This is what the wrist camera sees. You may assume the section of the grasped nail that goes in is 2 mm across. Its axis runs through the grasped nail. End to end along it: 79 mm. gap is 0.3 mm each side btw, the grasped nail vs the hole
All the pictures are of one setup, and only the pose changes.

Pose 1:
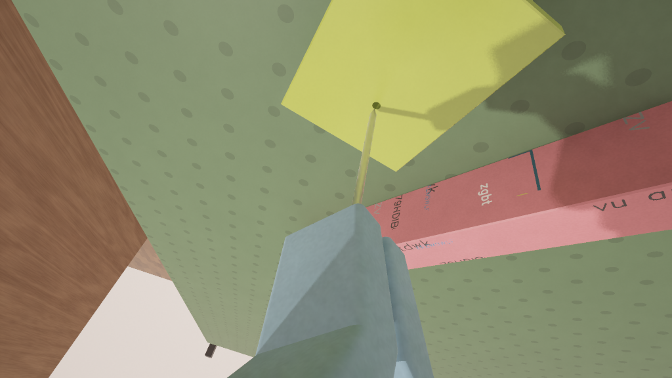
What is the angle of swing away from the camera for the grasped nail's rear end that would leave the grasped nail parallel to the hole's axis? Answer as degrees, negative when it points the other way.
5
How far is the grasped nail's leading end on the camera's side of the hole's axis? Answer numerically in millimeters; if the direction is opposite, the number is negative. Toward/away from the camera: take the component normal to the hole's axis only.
-0.9
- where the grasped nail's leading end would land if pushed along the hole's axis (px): (374, 107)

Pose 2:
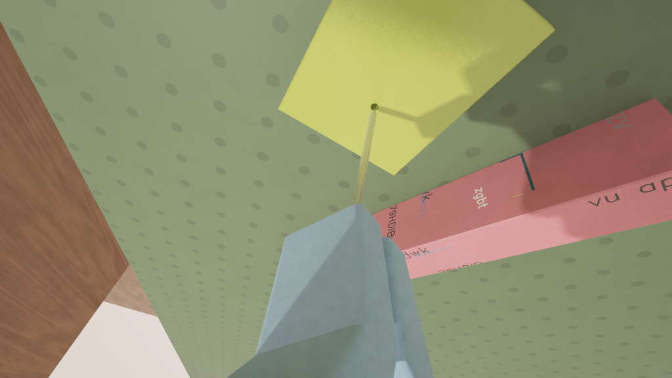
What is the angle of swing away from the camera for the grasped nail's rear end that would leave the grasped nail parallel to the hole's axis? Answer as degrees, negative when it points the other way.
0
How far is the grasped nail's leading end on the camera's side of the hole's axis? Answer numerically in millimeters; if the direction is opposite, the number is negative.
0.0
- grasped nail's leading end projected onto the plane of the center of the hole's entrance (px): (374, 107)
